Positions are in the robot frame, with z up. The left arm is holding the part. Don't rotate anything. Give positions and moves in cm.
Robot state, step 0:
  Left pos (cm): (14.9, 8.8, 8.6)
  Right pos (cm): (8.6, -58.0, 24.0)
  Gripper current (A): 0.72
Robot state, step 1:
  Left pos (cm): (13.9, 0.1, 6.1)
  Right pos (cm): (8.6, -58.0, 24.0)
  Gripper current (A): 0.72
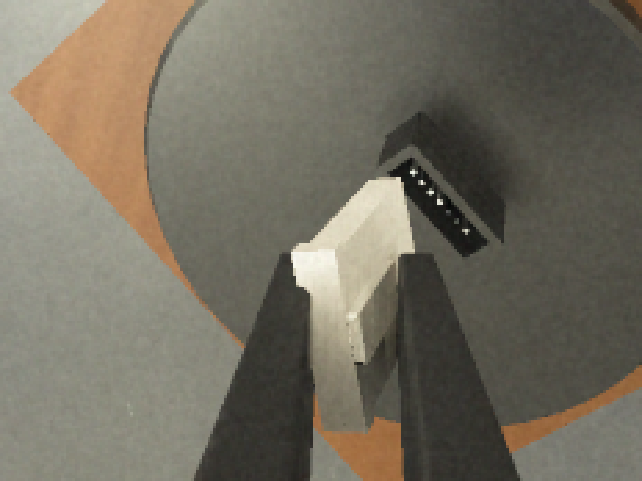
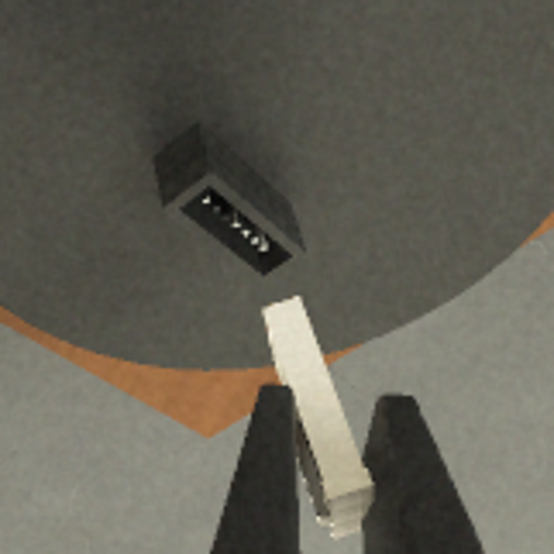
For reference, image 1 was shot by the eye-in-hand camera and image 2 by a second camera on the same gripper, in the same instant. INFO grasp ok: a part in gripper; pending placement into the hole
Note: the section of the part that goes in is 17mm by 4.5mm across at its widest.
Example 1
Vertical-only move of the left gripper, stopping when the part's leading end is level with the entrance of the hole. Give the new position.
(13.9, 0.1, 4.7)
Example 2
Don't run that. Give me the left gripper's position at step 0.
(14.9, 8.8, 8.6)
